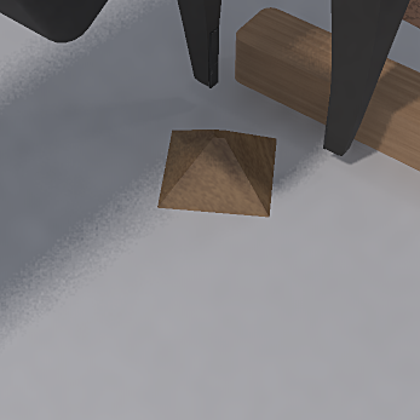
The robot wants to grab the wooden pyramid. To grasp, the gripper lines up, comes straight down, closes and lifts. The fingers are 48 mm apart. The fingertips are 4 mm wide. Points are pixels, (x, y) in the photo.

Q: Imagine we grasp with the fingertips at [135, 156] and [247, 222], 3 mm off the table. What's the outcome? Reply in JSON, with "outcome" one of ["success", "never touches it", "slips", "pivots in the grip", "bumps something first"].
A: {"outcome": "slips"}
